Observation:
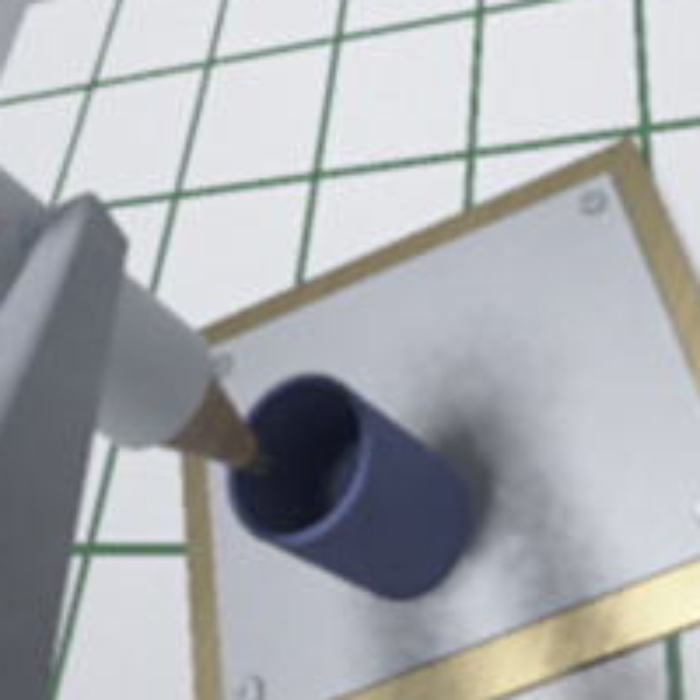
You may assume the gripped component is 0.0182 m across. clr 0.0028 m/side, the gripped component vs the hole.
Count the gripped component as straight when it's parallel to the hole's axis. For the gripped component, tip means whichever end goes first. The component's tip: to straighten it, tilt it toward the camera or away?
Away, by 4°.

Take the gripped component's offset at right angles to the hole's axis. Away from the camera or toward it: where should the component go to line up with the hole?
Toward it

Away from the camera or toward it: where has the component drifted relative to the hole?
Away from it

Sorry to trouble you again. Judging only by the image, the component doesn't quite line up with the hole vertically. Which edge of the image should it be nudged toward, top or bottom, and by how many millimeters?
Top, 4.0 mm

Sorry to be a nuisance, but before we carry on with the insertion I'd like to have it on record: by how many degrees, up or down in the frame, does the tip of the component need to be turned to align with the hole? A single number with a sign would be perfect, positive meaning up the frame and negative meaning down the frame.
+4°
